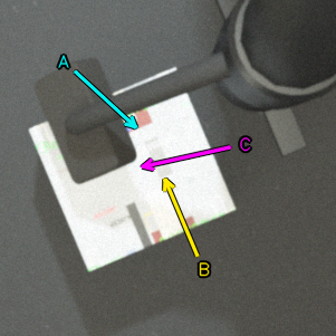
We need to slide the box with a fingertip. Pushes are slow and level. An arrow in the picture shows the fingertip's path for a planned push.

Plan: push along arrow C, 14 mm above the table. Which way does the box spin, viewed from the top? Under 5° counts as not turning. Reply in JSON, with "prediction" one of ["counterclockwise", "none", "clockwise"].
{"prediction": "none"}
